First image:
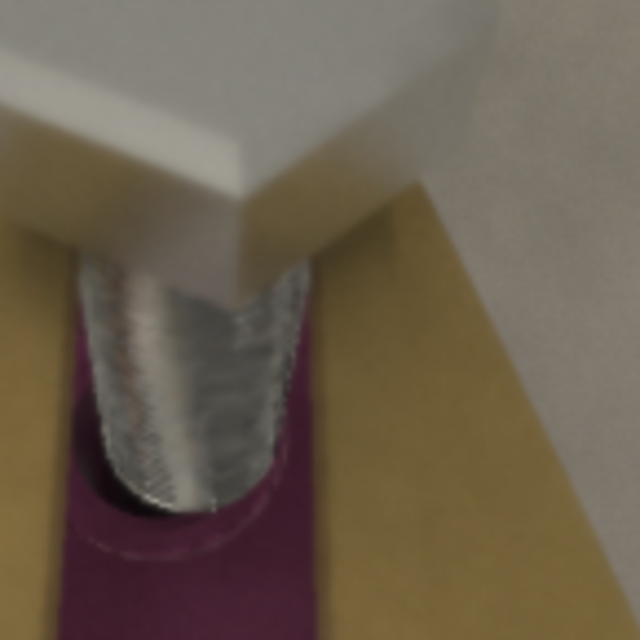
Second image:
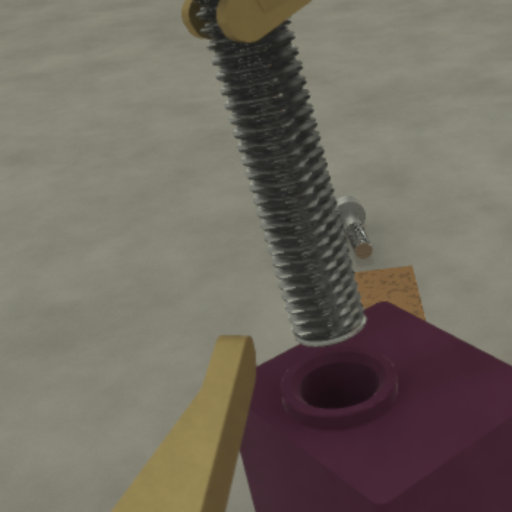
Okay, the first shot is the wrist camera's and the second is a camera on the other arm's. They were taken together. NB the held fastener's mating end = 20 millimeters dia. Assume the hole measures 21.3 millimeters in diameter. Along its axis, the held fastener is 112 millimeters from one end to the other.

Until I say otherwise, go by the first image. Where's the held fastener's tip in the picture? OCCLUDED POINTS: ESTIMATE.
[191, 429]

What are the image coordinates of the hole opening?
[155, 427]

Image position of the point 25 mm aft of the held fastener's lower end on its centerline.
[193, 362]

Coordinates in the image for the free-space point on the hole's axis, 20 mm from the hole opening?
[126, 387]

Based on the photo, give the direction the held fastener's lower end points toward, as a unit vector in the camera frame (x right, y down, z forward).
[0.04, 0.43, 0.90]

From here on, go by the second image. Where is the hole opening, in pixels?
[338, 378]

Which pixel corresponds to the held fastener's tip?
[330, 329]

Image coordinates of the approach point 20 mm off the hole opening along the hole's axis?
[328, 314]

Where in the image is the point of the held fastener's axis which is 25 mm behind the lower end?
[306, 241]

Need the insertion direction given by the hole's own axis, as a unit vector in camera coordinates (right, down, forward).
[0.07, 0.80, 0.59]

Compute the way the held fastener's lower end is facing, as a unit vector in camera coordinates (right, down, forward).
[0.19, 0.84, 0.51]

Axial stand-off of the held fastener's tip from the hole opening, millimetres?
11.5 mm

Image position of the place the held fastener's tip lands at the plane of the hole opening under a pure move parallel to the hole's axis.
[336, 364]

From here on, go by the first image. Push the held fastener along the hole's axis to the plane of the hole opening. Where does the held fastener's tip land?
[205, 450]

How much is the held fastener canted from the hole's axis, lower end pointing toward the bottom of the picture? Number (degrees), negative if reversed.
3

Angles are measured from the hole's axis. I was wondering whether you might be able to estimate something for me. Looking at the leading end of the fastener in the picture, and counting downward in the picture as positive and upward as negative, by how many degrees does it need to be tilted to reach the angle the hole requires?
-3°

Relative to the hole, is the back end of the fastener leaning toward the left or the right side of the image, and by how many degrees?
Toward the right side, 8 degrees

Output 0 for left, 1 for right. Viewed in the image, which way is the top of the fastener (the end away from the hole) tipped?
1

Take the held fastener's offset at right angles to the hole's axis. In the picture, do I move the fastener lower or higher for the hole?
Move it higher in the picture.

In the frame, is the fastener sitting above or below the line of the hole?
Below

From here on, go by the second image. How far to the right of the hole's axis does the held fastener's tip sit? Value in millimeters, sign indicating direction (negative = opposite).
-0.1
